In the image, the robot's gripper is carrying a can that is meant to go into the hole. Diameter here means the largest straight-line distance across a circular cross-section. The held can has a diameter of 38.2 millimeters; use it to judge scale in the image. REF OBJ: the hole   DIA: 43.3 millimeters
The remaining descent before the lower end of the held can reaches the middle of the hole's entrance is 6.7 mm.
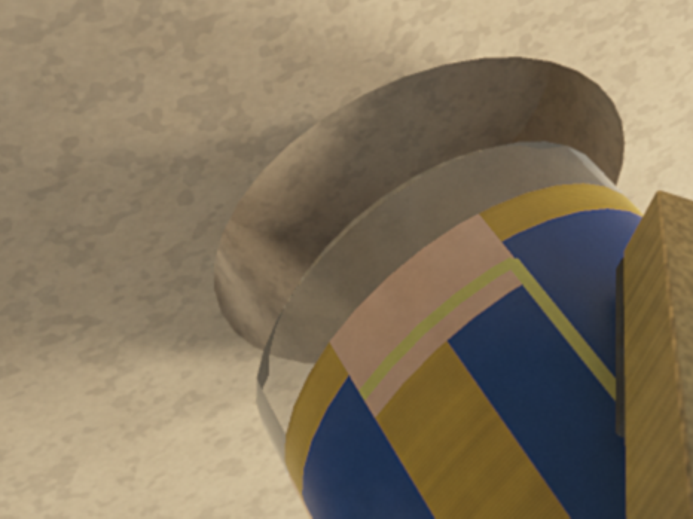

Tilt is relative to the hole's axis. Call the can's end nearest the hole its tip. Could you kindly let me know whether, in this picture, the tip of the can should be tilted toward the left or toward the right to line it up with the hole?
The tip should be tilted toward the right.
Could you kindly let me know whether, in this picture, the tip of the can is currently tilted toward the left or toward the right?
The tip is tilted toward the left.
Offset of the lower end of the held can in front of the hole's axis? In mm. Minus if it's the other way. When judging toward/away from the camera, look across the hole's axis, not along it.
-1
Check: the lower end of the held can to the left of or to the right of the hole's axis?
Left
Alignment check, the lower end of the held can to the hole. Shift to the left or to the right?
Right
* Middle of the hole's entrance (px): (435, 222)
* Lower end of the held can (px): (438, 289)
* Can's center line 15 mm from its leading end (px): (525, 409)
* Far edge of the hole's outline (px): (480, 323)
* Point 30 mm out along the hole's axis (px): (564, 498)
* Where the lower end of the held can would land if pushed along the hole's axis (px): (415, 236)
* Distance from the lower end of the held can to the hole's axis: 2 mm
